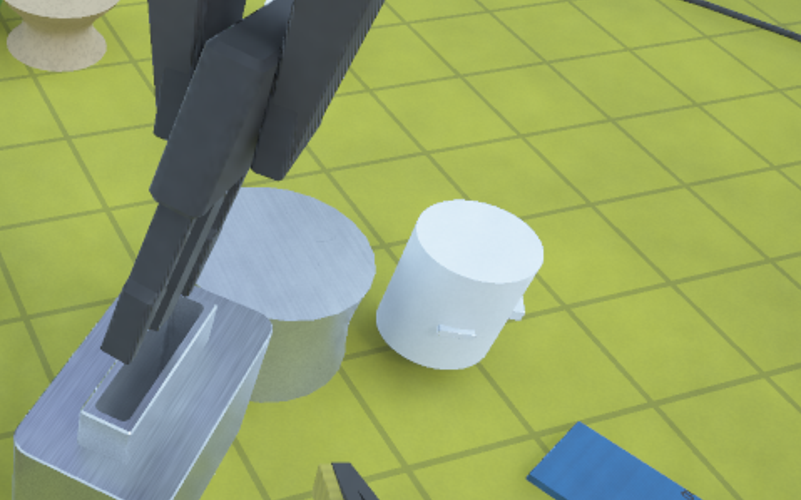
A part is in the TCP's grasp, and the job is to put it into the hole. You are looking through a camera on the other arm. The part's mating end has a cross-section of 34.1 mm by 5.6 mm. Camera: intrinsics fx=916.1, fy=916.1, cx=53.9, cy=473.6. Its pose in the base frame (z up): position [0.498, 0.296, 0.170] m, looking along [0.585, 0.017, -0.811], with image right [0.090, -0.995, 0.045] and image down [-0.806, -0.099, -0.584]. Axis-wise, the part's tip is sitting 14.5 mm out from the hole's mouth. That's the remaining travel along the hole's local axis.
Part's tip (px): [149, 317]
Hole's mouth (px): [152, 354]
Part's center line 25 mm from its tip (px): [204, 191]
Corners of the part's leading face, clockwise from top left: [167, 276], [193, 290], [128, 365], [98, 349]
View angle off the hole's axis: 44°
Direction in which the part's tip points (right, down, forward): [-0.27, 0.67, 0.69]
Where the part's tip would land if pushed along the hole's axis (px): [139, 373]
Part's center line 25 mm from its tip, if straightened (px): [170, 199]

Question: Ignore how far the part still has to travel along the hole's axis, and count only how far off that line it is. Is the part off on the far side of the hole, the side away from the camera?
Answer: No

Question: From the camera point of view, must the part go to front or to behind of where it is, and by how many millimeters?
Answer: To behind, 5.4 mm

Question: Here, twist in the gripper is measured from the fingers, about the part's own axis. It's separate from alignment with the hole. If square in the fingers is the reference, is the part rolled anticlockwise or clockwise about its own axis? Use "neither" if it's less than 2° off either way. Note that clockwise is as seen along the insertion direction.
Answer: neither

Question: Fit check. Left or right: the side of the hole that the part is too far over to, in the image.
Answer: Left

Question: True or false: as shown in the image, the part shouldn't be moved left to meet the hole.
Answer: True

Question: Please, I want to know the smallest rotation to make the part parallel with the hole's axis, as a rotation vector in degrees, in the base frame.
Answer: [-13, -10, 0]

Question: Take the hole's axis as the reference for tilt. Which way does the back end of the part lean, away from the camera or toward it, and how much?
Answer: Away from the camera, 11 degrees.

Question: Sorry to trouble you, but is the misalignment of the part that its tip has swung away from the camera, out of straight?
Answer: No

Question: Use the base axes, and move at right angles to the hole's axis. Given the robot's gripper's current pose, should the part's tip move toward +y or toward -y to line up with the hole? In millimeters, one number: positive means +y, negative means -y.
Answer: -2.3

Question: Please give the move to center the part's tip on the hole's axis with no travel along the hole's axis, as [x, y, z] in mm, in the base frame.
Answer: [5.2, -2.3, 0.0]
